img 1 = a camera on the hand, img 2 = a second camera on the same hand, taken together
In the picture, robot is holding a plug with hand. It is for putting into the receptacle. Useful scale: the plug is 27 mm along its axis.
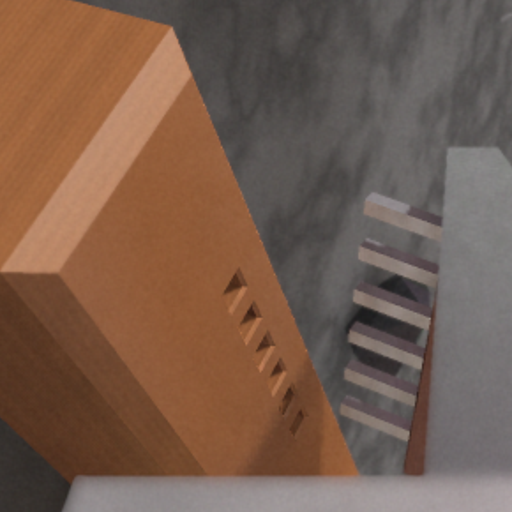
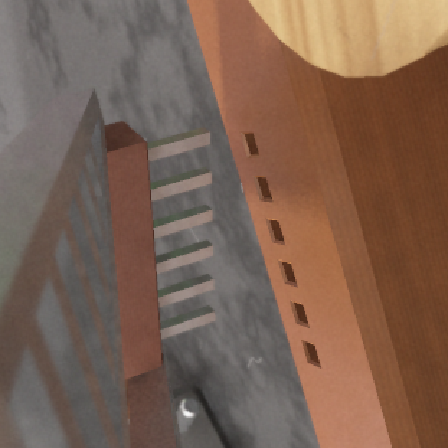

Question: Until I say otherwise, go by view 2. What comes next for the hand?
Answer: Tilt the plug's rear end 4 deg toward the bottom of the picture and 2 deg away from the viewer, pivoting on its leading end. Turn it 24 deg anticlockwise, as seen from its rear end. Shift the plug 5.6 mm toward the bottom of the picture and 8.3 mm toward the viewer. Then push it straight in.
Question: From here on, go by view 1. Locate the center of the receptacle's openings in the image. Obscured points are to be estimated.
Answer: (270,364)
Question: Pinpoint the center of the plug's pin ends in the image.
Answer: (354,311)
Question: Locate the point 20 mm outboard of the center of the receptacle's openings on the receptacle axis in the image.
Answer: (469,434)
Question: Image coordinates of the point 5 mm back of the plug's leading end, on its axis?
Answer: (400,329)
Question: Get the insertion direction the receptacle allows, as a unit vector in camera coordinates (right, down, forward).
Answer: [-0.91, -0.31, 0.27]
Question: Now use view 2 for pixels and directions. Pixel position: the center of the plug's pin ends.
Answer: (209,230)
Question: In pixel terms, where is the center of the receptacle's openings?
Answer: (281,252)
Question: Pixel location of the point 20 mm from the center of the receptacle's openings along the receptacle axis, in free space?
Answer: (122,319)
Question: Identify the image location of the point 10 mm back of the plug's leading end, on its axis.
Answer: (134,254)
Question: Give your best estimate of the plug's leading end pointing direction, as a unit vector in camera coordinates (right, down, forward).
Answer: [0.92, -0.29, 0.25]
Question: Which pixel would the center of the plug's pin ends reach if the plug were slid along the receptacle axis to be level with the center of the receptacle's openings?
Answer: (235,219)
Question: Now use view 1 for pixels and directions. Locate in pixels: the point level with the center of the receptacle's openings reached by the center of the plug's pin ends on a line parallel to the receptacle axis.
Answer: (321,301)
